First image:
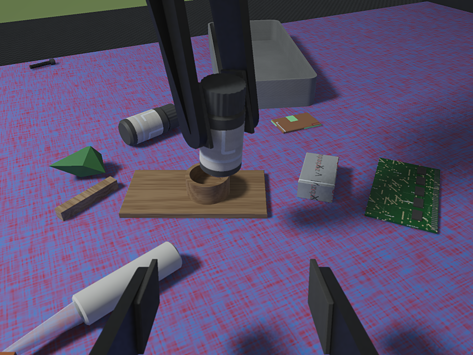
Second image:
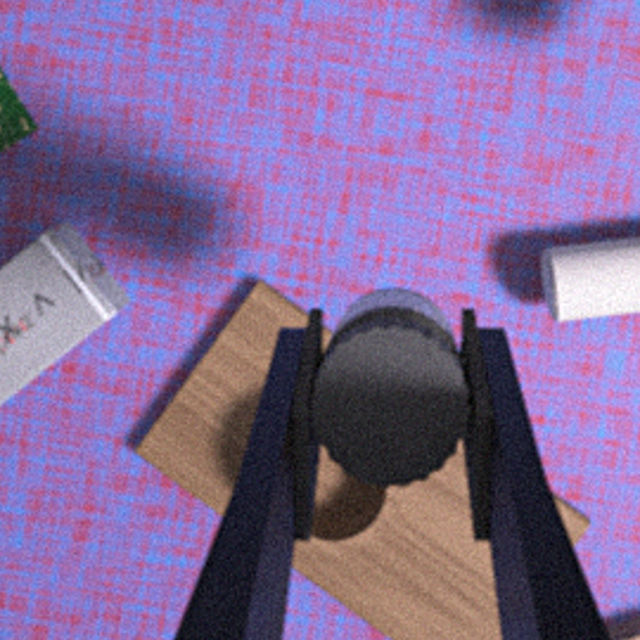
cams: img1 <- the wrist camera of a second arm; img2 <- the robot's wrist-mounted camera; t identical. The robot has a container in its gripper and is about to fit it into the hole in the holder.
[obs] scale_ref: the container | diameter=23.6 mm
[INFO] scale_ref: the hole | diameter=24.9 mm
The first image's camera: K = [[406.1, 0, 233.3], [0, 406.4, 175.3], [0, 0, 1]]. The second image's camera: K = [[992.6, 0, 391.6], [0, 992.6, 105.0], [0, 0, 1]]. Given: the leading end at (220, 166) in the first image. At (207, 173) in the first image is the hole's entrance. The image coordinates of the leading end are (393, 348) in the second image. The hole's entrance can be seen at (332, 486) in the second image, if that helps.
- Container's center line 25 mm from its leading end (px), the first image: (221, 129)
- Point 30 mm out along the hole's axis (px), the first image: (205, 136)
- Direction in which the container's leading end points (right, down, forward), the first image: [-0.05, 0.77, 0.63]
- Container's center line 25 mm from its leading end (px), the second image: (392, 372)
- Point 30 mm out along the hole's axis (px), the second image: (323, 545)
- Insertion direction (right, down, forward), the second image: [0.00, 0.00, 1.00]
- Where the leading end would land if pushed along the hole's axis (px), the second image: (393, 312)
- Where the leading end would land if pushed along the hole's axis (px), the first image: (222, 211)
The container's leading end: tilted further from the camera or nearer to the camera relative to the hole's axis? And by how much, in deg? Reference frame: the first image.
4 degrees further
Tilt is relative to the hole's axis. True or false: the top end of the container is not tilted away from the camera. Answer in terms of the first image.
True
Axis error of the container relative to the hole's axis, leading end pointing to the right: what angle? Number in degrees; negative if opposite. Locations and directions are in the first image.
-3
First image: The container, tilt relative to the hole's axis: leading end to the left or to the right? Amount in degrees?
3 degrees left
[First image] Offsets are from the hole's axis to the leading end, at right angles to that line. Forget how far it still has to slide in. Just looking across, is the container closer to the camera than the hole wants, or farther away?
closer
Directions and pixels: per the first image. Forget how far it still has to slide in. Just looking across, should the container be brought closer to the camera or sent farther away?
farther away
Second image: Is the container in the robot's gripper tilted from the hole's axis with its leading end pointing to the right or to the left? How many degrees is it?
1 degree right
